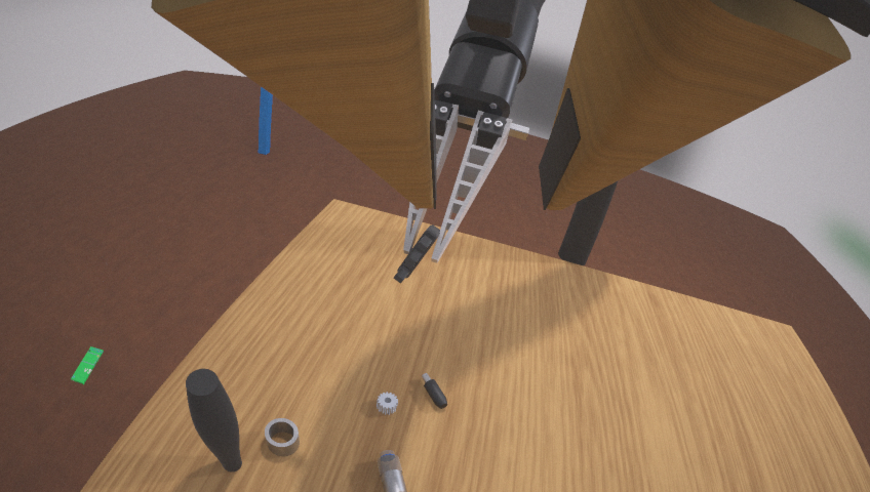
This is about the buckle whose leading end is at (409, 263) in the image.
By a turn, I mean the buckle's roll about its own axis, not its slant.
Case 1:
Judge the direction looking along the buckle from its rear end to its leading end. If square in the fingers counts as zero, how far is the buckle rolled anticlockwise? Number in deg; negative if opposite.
21

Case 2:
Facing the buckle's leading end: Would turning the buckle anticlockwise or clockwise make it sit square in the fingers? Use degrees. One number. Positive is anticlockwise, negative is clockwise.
21
